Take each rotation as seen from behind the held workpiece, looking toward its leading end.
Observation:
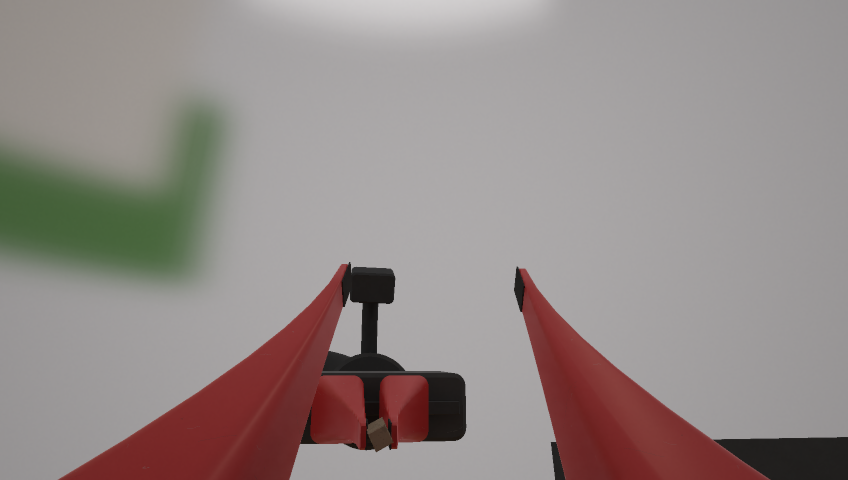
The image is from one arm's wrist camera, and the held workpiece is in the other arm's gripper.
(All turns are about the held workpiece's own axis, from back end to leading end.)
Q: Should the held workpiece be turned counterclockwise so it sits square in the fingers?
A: yes
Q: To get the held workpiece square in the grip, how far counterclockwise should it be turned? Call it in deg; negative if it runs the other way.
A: 27
